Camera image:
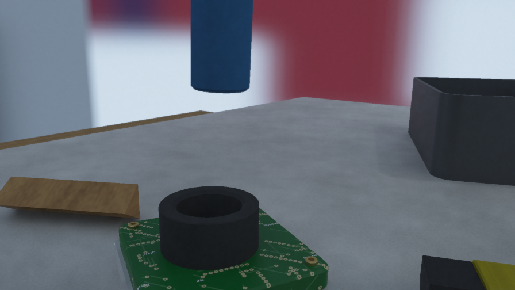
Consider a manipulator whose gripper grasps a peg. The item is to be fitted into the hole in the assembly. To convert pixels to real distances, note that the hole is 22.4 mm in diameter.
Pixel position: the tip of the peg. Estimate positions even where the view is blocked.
(220, 89)

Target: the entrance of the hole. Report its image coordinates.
(209, 202)

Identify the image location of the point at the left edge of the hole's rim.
(176, 203)

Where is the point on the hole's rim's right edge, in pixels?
(242, 201)

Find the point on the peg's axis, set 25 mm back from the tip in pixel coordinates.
(222, 7)

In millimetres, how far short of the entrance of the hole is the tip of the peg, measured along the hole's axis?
38.1 mm

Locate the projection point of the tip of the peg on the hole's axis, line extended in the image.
(207, 89)

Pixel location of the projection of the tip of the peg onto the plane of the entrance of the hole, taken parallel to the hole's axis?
(221, 201)
